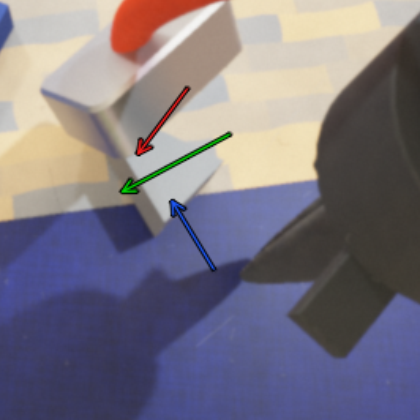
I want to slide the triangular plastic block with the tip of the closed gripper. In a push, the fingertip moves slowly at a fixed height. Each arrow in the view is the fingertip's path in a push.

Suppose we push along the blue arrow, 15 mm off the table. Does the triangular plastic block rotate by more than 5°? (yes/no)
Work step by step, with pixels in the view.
The push goes from (213, 269) to (172, 201).
In the view, it goes mostly up.
The center of mass is at (153, 169).
The push's line passes through the center of mass.
Pushing up, through the center of mass, slides it with almost no turn.
Answer: no
